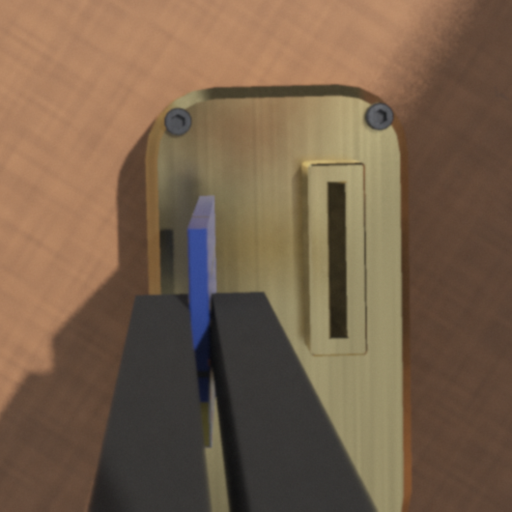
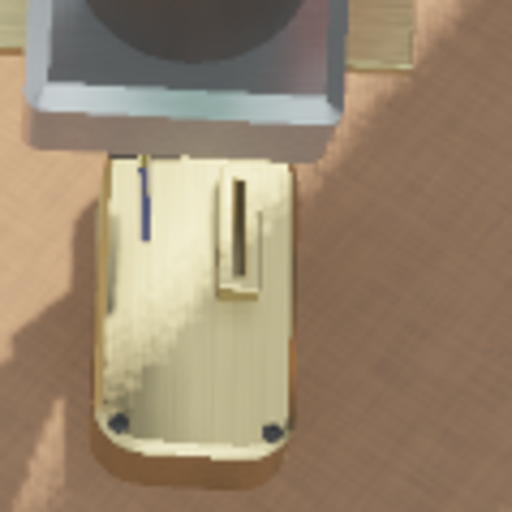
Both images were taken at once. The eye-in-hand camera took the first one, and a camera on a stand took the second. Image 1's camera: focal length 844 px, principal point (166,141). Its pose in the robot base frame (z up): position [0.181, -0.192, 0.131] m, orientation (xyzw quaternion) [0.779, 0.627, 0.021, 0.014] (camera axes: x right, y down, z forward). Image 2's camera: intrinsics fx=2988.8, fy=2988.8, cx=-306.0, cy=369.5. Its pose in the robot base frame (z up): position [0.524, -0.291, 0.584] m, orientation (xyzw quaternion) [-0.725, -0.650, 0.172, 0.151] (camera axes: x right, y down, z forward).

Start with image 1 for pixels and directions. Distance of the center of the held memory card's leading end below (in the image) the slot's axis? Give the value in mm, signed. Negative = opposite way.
0.4
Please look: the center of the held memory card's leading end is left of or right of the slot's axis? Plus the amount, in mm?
Left, 21.3 mm
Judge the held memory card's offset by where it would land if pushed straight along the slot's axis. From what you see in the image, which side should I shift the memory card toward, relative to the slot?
The right
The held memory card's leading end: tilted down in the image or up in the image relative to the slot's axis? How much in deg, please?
0°
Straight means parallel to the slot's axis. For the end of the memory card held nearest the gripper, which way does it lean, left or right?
left
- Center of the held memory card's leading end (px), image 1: (208,277)
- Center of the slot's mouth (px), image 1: (338,260)
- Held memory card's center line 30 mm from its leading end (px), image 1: (200,334)
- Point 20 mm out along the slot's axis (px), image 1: (370,288)
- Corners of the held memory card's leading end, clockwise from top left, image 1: (199,195), (214,195), (217,358), (203,358)
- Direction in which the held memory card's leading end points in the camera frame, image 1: [0.08, -0.05, 1.00]
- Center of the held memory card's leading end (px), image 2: (147,196)
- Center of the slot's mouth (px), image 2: (240,226)
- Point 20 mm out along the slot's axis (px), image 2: (250,182)
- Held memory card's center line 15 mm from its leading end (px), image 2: (146,161)
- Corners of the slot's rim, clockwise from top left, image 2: (234,178), (247,179), (245,276), (232,275)
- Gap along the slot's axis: 11.0 mm
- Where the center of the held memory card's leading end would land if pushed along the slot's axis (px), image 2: (143,220)
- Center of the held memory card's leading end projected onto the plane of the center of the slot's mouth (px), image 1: (204,263)
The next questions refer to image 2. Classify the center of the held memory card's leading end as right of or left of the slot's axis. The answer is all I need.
Left
